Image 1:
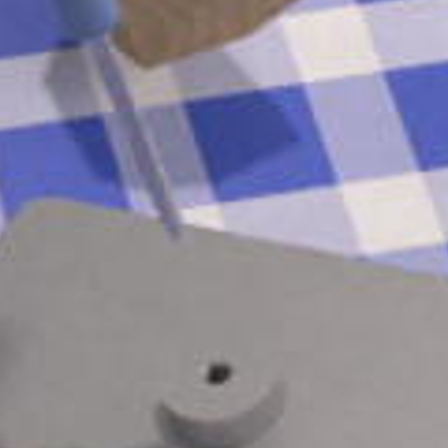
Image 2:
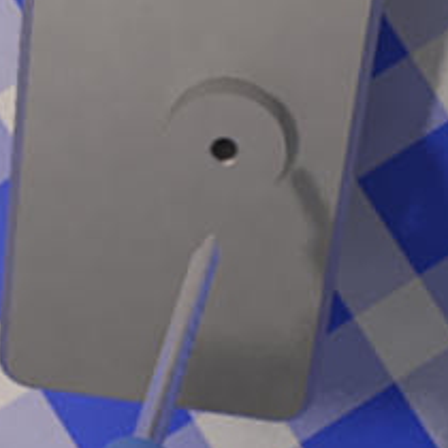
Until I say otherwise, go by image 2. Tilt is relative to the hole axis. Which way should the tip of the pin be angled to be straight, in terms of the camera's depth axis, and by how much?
Away from the camera, 9°
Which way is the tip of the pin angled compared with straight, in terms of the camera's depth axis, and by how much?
Toward the camera, 9°
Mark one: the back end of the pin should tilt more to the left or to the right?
right
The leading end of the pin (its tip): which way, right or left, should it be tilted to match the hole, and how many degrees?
Left, 7°
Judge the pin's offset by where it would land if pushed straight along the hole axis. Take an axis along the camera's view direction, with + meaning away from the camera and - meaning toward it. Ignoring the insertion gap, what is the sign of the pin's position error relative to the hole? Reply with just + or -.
-
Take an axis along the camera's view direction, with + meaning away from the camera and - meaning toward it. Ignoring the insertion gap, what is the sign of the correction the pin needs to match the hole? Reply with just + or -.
+
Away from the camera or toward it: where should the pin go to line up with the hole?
Away from it
